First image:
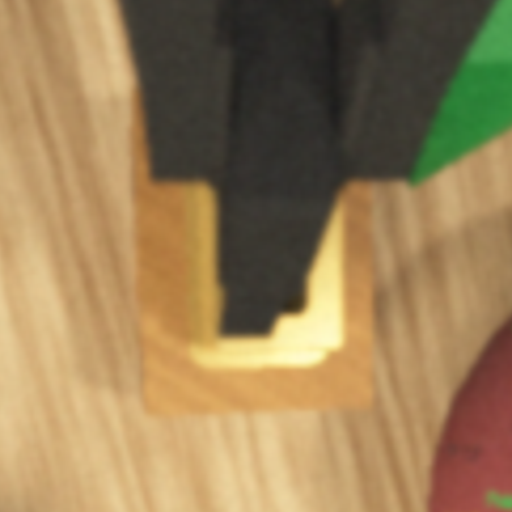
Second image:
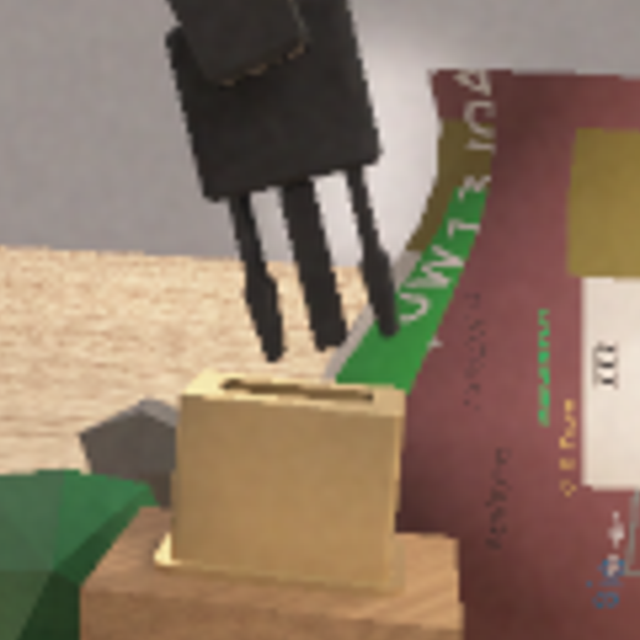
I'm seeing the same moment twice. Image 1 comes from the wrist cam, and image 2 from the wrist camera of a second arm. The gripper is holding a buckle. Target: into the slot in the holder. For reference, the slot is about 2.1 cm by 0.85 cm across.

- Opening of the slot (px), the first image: (277, 236)
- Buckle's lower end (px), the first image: (245, 272)
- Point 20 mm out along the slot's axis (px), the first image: (301, 219)
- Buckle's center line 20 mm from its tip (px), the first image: (259, 203)
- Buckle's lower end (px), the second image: (333, 345)
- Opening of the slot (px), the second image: (296, 391)
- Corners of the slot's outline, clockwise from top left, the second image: (225, 378), (373, 391), (371, 404), (216, 390)
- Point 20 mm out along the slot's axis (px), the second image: (306, 246)
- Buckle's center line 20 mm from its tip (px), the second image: (298, 196)
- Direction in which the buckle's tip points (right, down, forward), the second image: [0.23, 0.96, 0.13]
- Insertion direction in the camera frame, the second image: [-0.07, 0.99, 0.15]
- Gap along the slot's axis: 7.7 mm
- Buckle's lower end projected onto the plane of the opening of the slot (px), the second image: (328, 402)
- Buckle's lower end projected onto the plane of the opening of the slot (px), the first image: (238, 276)
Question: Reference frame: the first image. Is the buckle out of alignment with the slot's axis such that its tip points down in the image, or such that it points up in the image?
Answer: Down
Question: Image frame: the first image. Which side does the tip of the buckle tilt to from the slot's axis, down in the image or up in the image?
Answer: Down
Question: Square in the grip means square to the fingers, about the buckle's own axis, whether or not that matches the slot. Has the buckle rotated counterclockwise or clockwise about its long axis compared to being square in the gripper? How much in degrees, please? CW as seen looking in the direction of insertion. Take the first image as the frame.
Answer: 0°
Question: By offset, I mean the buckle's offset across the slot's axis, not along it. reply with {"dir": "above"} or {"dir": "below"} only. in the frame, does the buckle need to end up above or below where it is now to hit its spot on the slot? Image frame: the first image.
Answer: {"dir": "above"}
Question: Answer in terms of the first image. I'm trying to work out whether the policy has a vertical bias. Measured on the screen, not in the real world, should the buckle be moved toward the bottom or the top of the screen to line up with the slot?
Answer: Top
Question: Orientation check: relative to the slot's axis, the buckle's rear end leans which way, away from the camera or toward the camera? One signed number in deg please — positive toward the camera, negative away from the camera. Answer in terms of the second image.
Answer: 0
